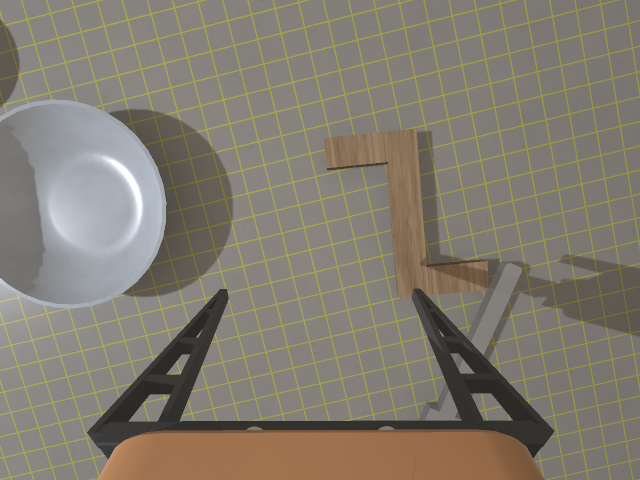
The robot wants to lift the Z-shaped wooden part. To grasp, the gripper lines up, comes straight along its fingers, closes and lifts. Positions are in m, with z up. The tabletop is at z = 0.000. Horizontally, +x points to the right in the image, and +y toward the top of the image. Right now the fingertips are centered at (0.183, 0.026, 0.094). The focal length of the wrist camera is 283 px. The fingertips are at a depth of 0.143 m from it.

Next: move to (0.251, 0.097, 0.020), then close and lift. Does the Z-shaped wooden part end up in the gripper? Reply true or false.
false

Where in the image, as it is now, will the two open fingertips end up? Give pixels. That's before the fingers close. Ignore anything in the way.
(348, 174) and (472, 174)
